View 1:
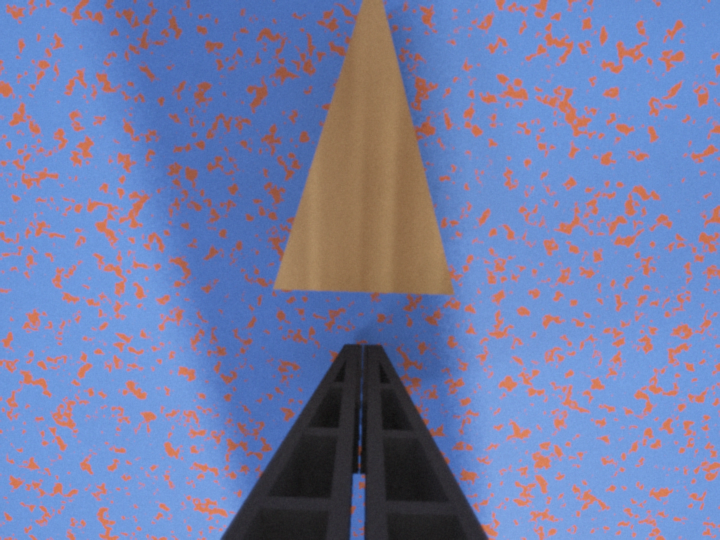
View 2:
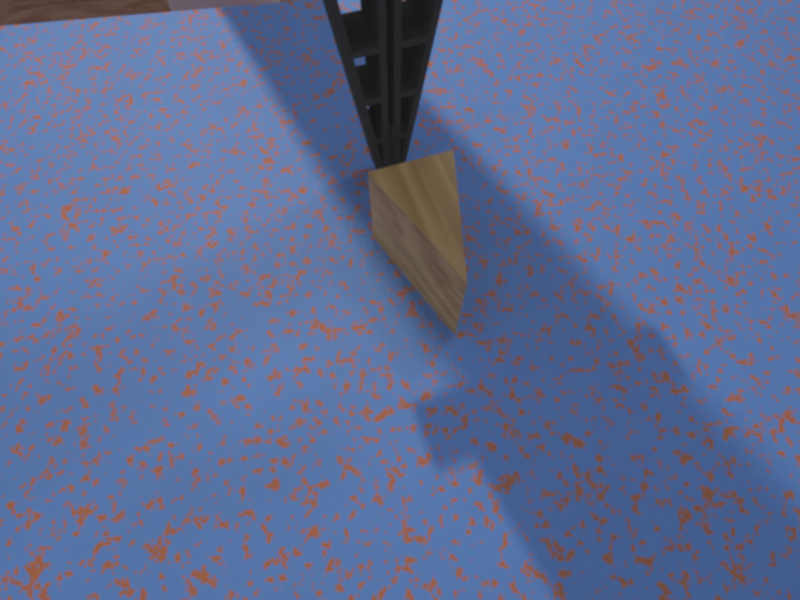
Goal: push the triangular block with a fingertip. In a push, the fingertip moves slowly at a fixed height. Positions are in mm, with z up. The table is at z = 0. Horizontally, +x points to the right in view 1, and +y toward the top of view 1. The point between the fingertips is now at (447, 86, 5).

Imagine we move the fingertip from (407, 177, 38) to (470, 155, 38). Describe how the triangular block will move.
It slides, and turns clockwise by about 60° (seen from above).
